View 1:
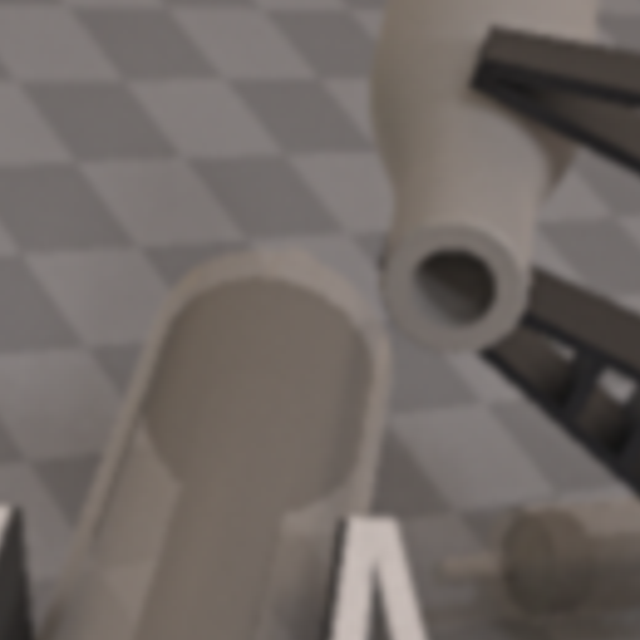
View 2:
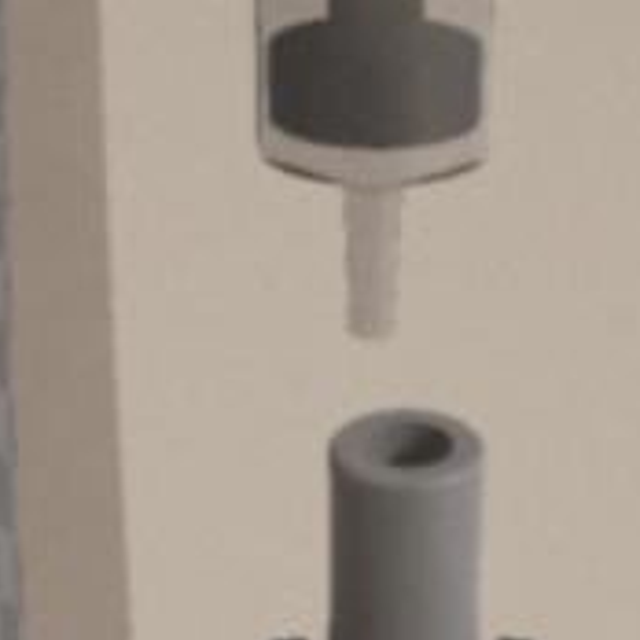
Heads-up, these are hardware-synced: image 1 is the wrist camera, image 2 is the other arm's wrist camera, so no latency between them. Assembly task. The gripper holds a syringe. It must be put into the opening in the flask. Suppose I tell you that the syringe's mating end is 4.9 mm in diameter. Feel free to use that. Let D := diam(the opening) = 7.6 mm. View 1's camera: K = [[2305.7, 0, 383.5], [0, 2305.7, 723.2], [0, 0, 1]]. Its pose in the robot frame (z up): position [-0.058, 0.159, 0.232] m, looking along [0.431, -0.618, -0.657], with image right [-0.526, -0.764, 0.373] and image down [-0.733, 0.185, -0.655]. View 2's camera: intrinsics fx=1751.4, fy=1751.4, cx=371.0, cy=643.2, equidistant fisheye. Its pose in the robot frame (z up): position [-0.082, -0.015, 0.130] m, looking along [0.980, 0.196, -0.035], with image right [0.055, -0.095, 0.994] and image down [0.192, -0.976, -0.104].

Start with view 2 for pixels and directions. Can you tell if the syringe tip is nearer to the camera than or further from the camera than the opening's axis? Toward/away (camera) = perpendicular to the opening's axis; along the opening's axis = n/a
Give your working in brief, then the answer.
View 2: tip at (371,330), opening at (407,444)
View 1: tip at (295,271), opening at (453,288)
Let g be the gap along the axis, d the offset away from view 2's camera, and s the offset to the right in view 2
s ≈ -3.0 mm
In view 2 it looks 9.6 mm out along the axis: 0.87 g + 0.5 d + 0.01 s = 9.6
In view 1 it looks -13.2 mm across the axis (right is positive): -0.94 d + 0.33 s = -13.2
Solving: g = 3.6 mm, d = 13.0 mm
So: further

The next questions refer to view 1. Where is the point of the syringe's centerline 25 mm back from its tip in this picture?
(256,414)

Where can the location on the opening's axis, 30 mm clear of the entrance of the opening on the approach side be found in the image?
(428,465)

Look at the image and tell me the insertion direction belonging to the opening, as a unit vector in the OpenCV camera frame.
[0.09, -0.59, 0.80]

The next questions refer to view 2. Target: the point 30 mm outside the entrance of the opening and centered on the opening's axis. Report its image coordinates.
(412,82)

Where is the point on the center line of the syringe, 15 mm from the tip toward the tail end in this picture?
(373,164)

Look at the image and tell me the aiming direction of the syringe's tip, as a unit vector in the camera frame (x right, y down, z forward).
[-0.01, 0.81, 0.59]

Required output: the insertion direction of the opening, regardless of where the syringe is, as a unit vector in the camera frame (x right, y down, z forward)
[0.00, 0.81, 0.59]

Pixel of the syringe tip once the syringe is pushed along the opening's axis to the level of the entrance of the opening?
(371,369)

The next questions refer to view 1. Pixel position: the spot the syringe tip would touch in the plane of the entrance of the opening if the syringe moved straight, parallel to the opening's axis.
(300,252)
